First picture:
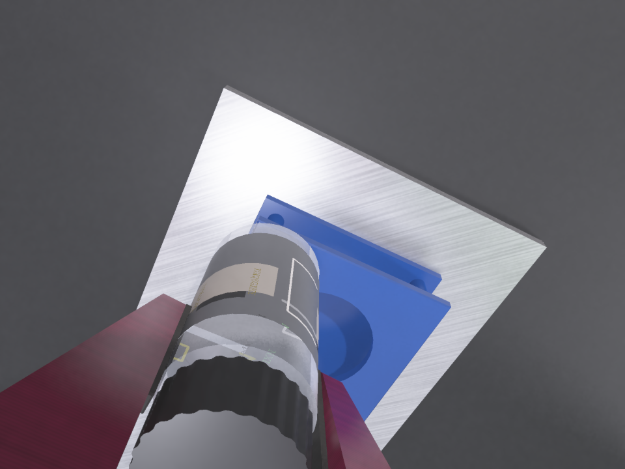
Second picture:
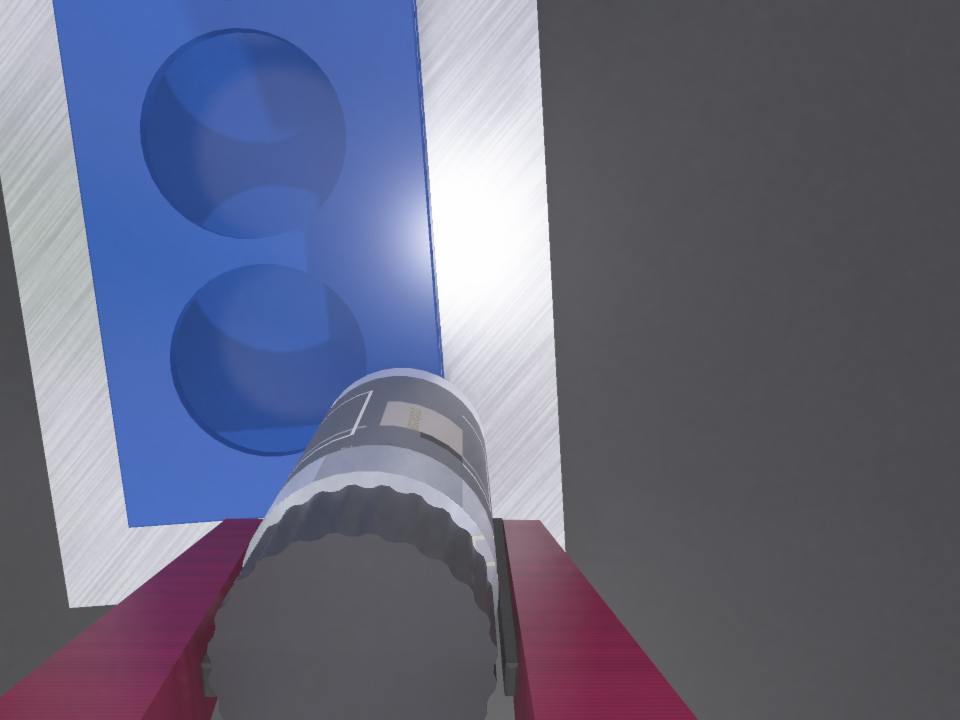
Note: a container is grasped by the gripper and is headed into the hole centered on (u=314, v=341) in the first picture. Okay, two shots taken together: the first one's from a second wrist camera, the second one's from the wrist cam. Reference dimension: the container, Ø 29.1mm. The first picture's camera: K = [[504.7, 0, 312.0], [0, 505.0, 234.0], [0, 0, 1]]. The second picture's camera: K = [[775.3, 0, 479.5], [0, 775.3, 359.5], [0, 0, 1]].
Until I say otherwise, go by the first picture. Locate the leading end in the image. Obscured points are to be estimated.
(265, 269)
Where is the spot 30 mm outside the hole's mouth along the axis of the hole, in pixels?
(308, 420)
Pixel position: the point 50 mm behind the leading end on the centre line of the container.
(237, 400)
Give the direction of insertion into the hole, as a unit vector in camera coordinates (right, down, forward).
[0.05, -0.45, 0.89]
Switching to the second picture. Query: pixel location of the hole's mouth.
(268, 362)
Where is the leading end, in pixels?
(404, 444)
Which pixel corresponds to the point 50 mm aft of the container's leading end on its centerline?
(373, 580)
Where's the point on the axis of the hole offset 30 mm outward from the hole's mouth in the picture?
(217, 396)
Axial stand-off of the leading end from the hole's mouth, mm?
0.9 mm
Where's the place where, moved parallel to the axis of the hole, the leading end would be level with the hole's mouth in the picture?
(404, 443)
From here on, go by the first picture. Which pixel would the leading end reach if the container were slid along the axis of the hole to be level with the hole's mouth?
(266, 267)
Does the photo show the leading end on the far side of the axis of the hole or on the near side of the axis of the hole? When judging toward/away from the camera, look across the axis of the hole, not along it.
Near side
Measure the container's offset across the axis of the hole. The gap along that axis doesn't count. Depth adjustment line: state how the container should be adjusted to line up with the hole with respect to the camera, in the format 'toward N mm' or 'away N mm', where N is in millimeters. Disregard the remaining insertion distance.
away 22.5 mm
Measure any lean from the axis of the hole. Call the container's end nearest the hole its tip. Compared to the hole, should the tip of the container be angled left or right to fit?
Right.
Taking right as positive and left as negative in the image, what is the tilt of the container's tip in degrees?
-2°
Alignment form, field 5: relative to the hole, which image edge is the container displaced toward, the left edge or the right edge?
Left edge
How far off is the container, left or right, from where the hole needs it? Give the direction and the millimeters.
16.6 mm left
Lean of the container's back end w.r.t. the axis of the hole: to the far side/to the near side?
Near side
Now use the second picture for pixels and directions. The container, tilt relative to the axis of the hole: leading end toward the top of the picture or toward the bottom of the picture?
Up
